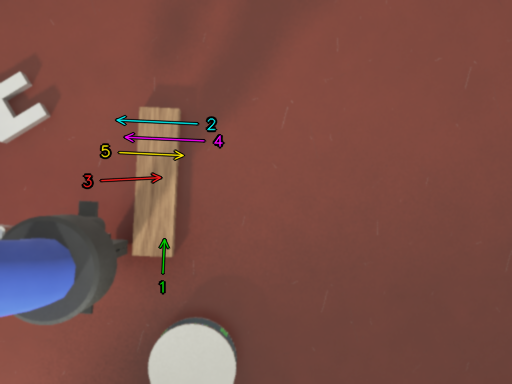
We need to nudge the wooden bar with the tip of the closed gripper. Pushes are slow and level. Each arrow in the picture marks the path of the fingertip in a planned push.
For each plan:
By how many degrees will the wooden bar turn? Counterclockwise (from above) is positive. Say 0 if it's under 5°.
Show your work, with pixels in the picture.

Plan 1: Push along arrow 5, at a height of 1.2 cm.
Center of mass: (156, 182)
Path: (119, 152) to (183, 155)
Looking along the push, its line passes 2.8 cm left of the center of mass.
Pushing on the left turns it clockwise.
Answer: -37
